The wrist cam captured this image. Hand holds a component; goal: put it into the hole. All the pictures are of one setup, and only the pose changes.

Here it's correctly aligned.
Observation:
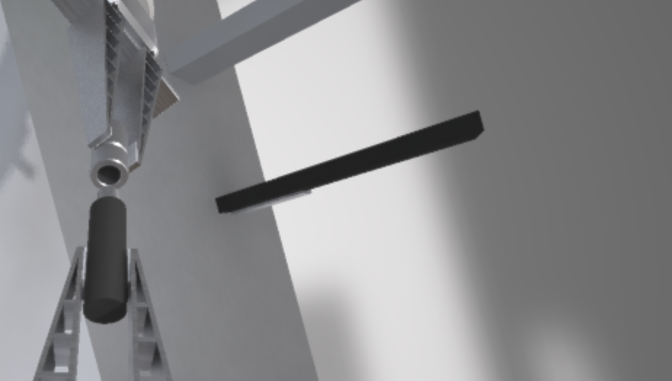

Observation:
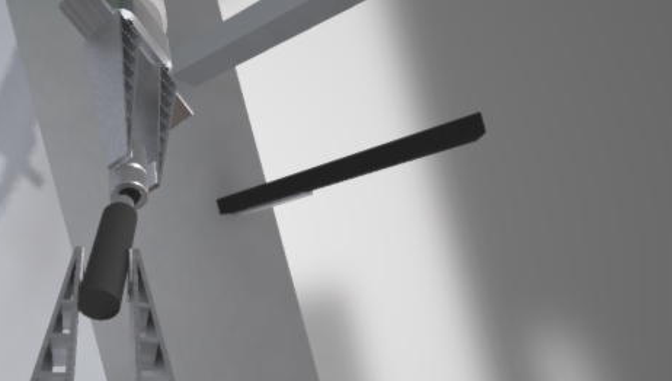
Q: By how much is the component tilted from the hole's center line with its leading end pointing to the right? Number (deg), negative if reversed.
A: +8

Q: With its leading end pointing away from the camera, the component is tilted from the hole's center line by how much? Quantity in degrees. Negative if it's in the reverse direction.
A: +7
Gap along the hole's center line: 5 mm

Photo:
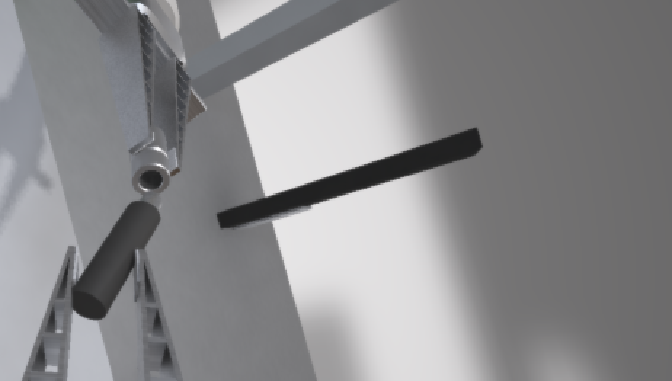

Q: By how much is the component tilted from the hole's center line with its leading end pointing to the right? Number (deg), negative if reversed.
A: +24
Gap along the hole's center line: 13 mm

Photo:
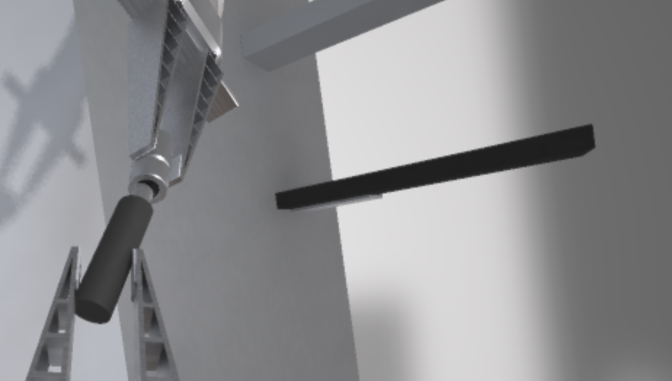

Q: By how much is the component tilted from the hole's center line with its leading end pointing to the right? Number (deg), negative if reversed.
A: +9

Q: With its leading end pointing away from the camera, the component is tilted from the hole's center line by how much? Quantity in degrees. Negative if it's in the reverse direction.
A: -3
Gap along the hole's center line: 6 mm

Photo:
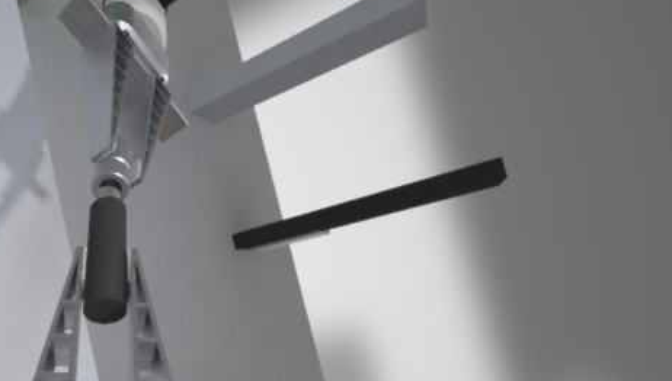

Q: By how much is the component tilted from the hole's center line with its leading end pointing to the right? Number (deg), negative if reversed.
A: -3

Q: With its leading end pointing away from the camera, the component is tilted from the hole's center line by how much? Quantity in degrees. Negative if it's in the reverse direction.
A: -4
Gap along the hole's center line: 10 mm

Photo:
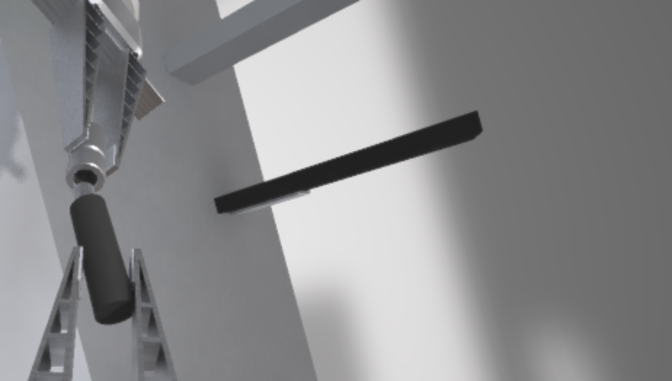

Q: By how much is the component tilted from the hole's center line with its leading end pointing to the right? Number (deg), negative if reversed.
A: -14

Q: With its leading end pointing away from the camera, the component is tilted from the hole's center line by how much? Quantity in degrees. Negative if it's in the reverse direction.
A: -3
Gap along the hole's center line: 9 mm

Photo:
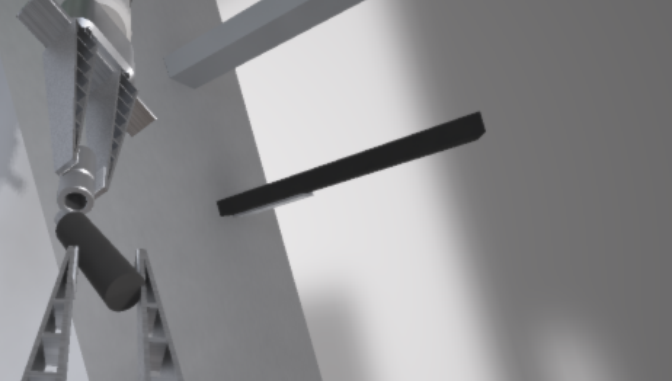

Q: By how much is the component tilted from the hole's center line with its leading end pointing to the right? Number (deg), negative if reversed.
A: -22

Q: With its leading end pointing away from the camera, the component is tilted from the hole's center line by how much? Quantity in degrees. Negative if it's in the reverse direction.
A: +20
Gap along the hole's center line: 11 mm

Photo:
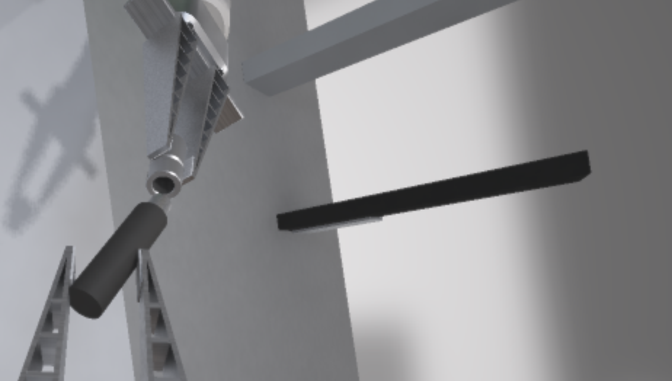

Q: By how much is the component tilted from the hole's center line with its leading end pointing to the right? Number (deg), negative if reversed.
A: +19

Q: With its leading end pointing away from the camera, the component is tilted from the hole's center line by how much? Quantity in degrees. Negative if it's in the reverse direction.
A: 0
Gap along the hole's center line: 28 mm
